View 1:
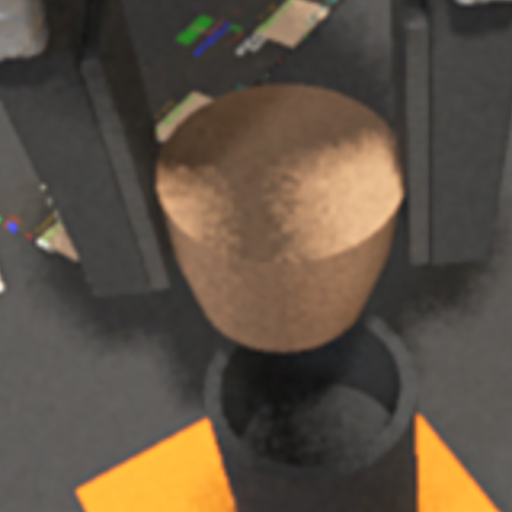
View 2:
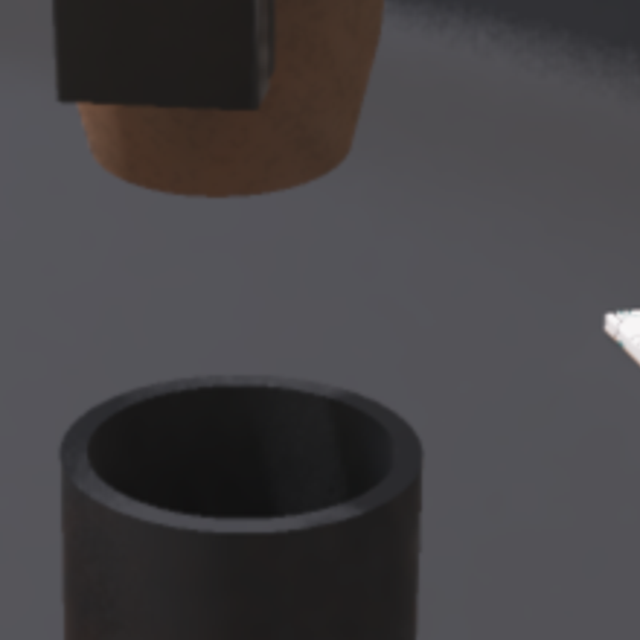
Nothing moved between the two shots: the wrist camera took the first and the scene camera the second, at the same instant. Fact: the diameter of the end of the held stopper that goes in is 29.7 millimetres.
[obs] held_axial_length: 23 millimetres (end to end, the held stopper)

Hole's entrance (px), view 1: [309, 385]
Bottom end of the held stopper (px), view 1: [282, 280]
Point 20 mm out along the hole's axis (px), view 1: [297, 313]
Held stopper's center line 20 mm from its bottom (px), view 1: [280, 182]
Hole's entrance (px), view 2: [241, 448]
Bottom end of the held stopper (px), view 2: [221, 141]
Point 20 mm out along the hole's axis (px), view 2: [243, 257]
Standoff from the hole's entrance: 31 mm
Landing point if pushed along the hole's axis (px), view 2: [219, 441]
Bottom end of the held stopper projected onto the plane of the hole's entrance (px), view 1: [302, 398]
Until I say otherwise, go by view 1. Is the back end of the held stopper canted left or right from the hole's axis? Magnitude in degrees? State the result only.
Right, 5 deg
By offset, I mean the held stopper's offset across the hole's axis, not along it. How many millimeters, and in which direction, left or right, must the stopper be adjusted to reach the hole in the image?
1 mm, right
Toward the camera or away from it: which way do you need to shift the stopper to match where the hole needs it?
Away
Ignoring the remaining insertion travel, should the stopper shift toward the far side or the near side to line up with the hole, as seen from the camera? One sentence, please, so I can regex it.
It should shift toward the far side.
